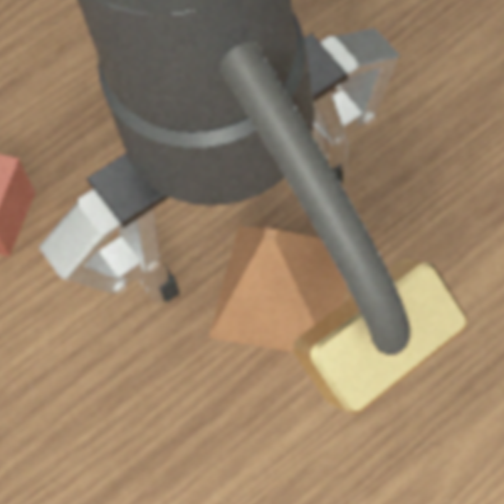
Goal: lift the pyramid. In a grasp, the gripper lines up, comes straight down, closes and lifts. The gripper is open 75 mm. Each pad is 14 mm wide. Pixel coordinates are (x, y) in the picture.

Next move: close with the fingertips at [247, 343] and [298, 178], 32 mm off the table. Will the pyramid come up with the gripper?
Yes
